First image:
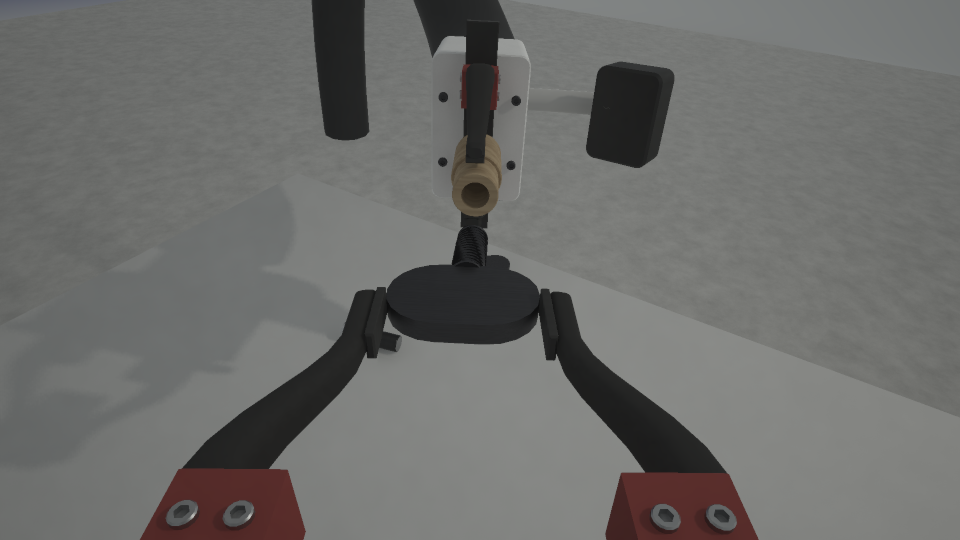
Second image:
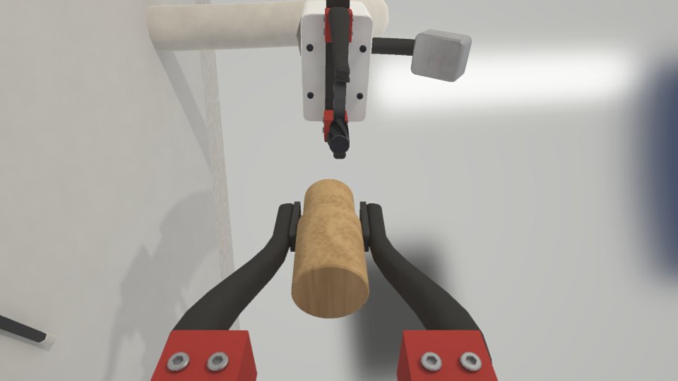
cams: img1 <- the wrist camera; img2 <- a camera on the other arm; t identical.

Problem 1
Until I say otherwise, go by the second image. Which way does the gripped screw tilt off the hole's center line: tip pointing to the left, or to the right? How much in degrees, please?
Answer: Left, 1.1°

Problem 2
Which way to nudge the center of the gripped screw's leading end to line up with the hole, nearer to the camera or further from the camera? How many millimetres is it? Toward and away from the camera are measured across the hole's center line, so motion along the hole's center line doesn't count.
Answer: Further, 0.1 mm

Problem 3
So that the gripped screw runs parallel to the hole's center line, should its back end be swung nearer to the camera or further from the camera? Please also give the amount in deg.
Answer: Nearer, 2.2°

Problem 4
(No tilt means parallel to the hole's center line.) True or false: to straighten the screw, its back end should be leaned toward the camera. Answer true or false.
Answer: true
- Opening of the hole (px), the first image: (475, 195)
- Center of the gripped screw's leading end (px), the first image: (472, 238)
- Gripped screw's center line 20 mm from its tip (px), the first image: (467, 270)
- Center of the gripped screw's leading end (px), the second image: (339, 145)
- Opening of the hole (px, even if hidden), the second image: (328, 199)
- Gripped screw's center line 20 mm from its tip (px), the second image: (338, 129)
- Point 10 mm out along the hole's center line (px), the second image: (328, 185)
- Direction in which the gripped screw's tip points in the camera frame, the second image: [0.01, 0.53, -0.85]
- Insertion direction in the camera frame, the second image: [0.03, 0.56, -0.83]
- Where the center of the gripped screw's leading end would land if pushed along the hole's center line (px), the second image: (343, 198)
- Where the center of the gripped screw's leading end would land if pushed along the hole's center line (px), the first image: (476, 183)

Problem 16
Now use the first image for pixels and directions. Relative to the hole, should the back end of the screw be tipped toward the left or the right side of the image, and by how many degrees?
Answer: Toward the right side, 2.2 degrees

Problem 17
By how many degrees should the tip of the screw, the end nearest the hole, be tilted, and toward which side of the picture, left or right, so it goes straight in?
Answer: 2.2° to the left
